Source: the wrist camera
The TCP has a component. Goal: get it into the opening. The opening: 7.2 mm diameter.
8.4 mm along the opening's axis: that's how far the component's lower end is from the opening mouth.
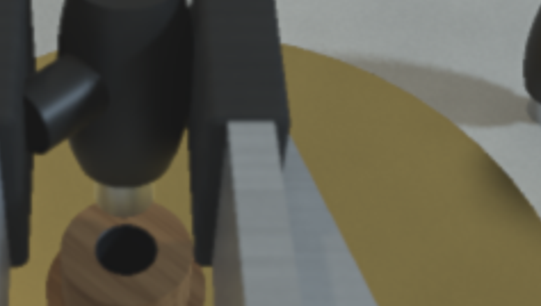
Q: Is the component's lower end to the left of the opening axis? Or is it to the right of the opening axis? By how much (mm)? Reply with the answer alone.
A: 0 mm
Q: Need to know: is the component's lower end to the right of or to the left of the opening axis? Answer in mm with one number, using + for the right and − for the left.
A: 0
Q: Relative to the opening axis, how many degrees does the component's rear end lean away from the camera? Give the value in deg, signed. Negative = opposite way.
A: 7
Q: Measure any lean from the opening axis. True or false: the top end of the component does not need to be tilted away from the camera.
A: True
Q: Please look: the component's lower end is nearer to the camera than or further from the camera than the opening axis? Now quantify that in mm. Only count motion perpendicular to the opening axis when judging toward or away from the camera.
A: further, 1 mm
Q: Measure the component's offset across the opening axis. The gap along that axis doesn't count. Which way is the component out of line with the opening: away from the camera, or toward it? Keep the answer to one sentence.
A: It is out of line away from the camera.
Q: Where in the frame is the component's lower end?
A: (124, 197)
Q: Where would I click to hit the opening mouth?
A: (126, 249)
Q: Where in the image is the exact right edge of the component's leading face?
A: (153, 197)
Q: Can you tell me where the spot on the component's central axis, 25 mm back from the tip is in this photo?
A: (125, 23)
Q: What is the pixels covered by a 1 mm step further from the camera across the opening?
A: 6.8
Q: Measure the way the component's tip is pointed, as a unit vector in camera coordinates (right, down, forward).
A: [-0.01, 0.76, 0.65]
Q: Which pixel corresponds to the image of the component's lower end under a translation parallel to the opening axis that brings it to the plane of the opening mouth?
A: (123, 240)
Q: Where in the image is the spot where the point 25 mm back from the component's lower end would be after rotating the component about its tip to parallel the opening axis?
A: (126, 43)
